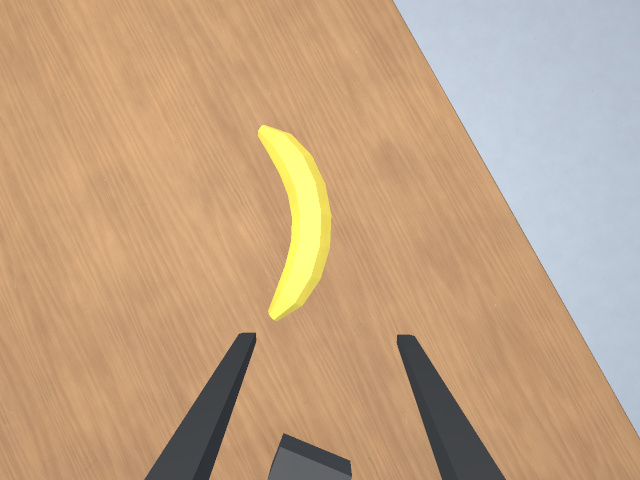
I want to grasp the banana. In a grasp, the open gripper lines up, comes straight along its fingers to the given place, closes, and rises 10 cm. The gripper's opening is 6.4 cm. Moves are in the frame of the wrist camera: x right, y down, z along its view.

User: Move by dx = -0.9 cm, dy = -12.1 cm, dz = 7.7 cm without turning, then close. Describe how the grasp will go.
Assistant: The fingers miss it, and close on air.

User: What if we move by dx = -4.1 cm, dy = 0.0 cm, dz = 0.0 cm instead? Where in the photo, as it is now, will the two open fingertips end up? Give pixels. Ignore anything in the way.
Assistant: [166, 336] and [306, 338]

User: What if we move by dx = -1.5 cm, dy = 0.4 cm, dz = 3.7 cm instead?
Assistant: [244, 322] and [354, 323]

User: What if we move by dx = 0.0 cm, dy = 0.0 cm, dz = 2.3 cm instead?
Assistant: [265, 322] and [385, 323]

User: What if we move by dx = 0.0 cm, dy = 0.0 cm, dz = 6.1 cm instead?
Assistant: [275, 306] and [373, 307]
